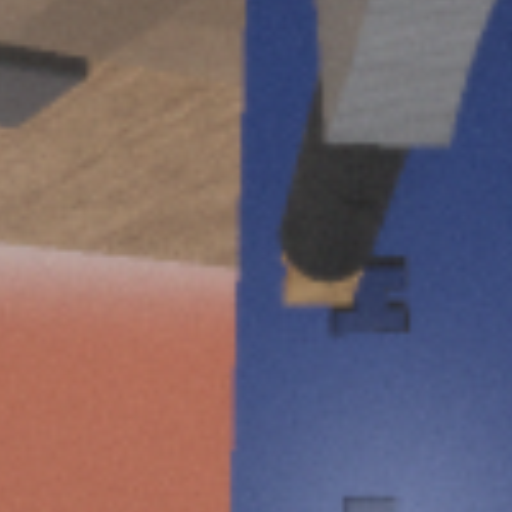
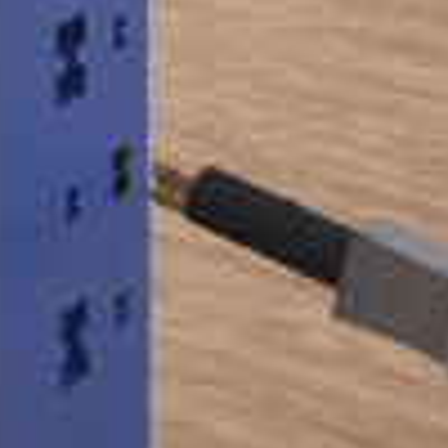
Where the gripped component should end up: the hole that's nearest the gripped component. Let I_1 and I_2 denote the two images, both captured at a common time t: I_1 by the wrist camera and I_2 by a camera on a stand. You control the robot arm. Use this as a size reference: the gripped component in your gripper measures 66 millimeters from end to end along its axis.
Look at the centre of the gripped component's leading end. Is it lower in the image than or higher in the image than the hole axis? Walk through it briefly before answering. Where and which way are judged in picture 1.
Leading end at [315, 274], hole at [369, 294]
Gap along the axis ≈ 3.8 mm
Pushed straight in, it lands at [317, 283]
Its miss has a component of 11.3 px toward the top of the picture
Scale that way ≈ 11.57 px/mm
Offset = 11.3 / 11.57 = 1.0 mm
Answer: Higher

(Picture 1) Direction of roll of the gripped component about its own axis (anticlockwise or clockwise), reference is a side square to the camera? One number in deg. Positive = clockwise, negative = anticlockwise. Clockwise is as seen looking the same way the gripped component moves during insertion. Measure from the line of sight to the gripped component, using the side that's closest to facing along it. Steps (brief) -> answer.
Across its leading end, its midline runs from [282, 274] to [347, 274]
Square to the camera, that would run from [283, 265] to [346, 284]
So it's rolled about 19° anticlockwise
Answer: -19

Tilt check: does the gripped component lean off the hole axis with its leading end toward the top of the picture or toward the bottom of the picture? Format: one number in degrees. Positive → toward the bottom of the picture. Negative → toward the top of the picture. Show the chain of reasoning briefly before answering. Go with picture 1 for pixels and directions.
Leading end at [315, 274]
30 mm back along its center line: [377, 71]
If it were straight, that would be at [290, 188]
The difference has a component of 125.2 px toward the top of the picture
At about 14.45 px/mm, that's 125.2 / 14.45 = 8.7 mm
Its tail end leans asin(8.7 / 30) = 17° that way, so its leading end points toward the bottom of the picture
Answer: +17

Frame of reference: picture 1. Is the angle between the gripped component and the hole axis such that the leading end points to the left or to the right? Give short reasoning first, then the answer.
Leading end at [315, 274]
30 mm back along its center line: [377, 71]
If it were straight, that would be at [290, 188]
The difference has a component of 83.4 px to the right
At about 15.0 px/mm, that's 83.4 / 15.0 = 5.6 mm
Its tail end leans asin(5.6 / 30) = 11° that way, so its leading end points to the left
Answer: Left
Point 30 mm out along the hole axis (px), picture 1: [361, 216]
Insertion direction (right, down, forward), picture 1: [-0.01, 0.37, 0.93]
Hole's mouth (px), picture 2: [120, 172]
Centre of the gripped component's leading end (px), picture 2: [158, 174]
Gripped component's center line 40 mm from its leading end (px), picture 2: [417, 293]
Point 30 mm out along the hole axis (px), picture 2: [339, 187]
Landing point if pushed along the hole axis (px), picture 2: [131, 172]
